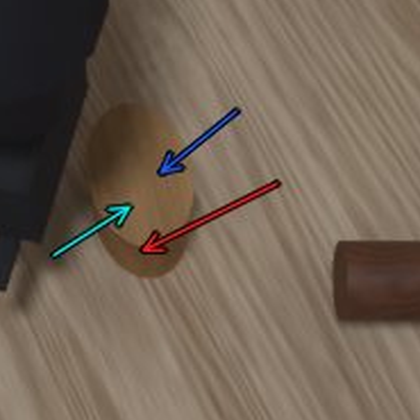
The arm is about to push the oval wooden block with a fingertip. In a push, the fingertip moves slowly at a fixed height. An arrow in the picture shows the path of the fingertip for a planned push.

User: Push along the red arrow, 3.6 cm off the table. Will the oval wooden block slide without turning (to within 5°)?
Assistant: No
